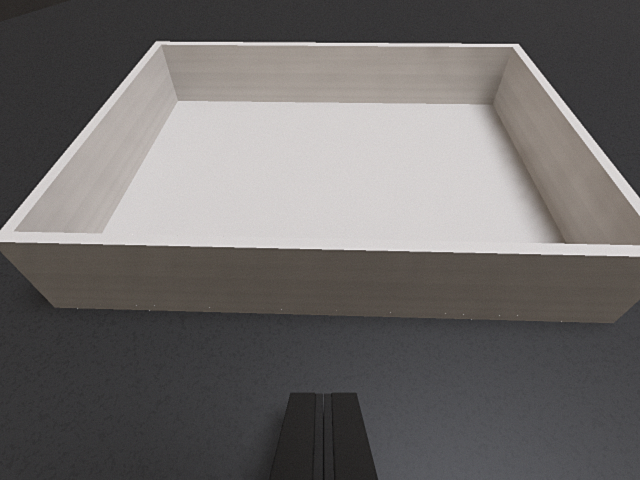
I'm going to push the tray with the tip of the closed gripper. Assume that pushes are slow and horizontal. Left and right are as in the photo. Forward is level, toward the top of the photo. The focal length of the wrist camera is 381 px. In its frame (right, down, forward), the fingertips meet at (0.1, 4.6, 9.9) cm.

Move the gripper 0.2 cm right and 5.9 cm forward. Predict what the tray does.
It slides along with almost no turn.

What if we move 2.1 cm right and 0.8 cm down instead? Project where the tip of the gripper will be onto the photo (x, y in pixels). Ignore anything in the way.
(400, 427)

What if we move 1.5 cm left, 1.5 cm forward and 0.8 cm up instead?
(266, 351)

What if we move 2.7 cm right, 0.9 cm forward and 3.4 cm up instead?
(452, 319)

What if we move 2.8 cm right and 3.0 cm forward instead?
(411, 315)
